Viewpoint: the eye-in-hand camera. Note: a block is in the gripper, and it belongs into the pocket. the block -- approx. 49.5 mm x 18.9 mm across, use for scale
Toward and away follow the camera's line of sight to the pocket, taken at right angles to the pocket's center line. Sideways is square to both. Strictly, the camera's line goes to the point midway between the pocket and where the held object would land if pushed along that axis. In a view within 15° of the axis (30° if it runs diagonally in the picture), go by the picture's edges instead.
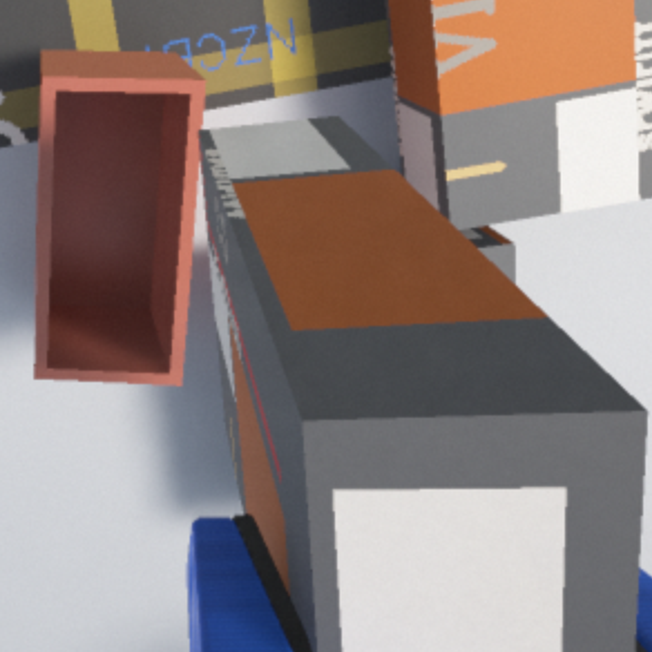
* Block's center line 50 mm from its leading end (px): (392, 549)
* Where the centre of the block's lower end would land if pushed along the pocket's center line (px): (240, 226)
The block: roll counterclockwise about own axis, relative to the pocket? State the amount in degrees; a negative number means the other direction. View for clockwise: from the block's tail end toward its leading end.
+9
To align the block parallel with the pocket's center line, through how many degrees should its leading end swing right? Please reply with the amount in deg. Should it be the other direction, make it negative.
-6
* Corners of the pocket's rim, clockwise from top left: (55, 90), (190, 93), (169, 374), (46, 368)
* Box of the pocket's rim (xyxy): [46, 90, 190, 374]
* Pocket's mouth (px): (115, 238)
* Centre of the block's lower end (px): (278, 282)
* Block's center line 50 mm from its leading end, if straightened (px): (455, 543)
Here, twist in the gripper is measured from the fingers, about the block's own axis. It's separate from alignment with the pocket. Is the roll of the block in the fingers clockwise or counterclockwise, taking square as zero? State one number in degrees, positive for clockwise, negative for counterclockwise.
-9
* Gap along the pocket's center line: 22 mm
